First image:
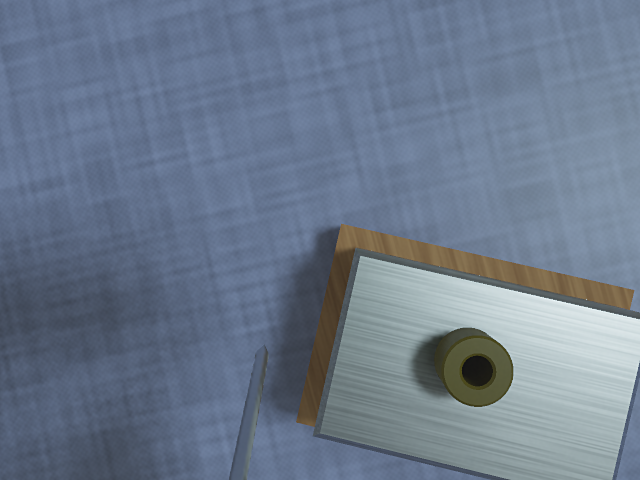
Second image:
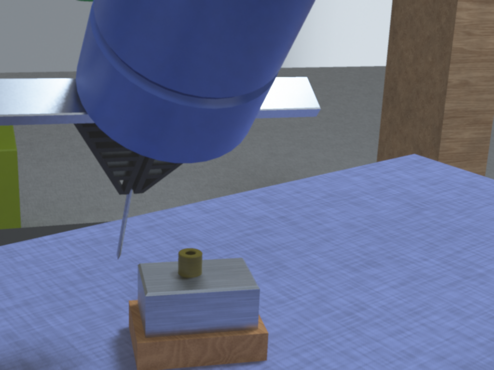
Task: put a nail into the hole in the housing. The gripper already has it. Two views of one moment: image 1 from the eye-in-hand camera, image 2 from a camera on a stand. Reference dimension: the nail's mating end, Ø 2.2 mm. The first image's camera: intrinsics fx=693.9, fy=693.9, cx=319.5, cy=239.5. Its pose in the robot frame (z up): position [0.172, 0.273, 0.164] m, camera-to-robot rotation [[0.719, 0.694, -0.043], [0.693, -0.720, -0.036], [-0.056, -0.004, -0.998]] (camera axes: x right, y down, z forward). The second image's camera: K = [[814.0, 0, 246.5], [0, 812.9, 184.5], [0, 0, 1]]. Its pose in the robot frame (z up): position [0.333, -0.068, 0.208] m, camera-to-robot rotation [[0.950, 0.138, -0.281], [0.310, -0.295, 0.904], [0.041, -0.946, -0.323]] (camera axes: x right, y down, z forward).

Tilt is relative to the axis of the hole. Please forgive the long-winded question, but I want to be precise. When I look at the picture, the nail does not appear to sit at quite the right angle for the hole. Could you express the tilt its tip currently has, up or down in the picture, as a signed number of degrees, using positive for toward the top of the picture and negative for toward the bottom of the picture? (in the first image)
+19.7°
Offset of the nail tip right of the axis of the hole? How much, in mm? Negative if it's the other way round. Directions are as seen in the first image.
-35.1
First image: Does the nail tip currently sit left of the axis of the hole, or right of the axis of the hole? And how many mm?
35.1 mm left
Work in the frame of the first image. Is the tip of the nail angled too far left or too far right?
Too far left
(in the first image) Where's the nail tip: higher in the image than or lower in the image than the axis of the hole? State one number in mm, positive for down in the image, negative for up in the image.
-4.0
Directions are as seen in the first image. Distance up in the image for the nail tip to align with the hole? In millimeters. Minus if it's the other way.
-4.0
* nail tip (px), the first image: (263, 345)
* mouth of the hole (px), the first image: (477, 371)
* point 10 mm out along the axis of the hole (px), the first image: (489, 384)
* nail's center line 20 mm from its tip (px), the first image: (250, 413)
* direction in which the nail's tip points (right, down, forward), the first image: [0.02, -0.33, 0.94]
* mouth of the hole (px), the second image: (190, 252)
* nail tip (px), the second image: (117, 259)
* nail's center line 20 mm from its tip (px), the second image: (123, 227)
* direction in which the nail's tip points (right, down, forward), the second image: [-0.22, 0.79, 0.57]
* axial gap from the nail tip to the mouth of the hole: 0.2 mm
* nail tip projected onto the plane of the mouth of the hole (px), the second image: (117, 259)
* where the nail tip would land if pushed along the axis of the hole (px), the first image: (264, 345)
